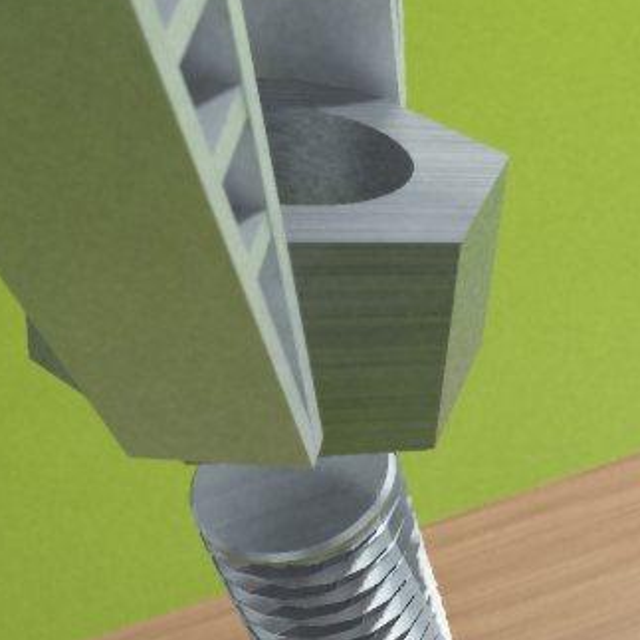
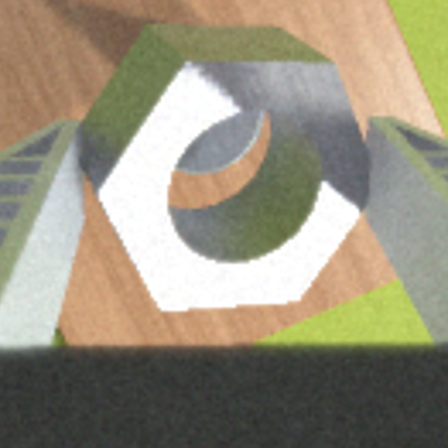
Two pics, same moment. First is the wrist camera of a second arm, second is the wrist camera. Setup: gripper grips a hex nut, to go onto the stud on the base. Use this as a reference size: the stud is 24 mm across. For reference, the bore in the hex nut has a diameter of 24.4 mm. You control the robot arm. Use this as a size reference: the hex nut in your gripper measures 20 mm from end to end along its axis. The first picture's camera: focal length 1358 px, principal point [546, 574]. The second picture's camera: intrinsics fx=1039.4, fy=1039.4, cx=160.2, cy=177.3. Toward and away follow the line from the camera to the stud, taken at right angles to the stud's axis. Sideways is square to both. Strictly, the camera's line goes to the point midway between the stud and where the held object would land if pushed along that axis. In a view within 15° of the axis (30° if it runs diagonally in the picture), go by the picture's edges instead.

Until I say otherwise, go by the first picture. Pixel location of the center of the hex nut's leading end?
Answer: [269, 353]
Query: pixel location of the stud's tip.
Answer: [290, 473]
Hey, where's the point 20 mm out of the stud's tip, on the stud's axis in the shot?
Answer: [238, 341]
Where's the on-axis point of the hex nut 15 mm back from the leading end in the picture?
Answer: [275, 207]
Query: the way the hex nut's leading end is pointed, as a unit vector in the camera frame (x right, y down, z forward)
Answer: [-0.16, 0.79, 0.59]
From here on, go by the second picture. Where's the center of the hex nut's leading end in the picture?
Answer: [200, 140]
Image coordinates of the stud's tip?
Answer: [199, 111]
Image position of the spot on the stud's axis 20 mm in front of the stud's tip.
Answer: [200, 125]
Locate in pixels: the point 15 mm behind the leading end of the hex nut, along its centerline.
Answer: [232, 175]
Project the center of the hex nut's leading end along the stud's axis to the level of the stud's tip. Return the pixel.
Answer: [199, 126]
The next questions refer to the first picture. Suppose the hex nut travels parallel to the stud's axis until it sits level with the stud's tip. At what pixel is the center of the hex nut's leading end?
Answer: [314, 474]
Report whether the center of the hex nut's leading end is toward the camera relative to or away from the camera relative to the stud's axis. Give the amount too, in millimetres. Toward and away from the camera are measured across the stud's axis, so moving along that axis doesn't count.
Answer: Toward, 1.2 mm
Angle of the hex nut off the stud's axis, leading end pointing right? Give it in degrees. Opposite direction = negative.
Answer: -20
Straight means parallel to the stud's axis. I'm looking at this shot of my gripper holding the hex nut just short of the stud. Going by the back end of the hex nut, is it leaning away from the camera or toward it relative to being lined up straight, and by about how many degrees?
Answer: Away from the camera, 11°
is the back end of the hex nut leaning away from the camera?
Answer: yes
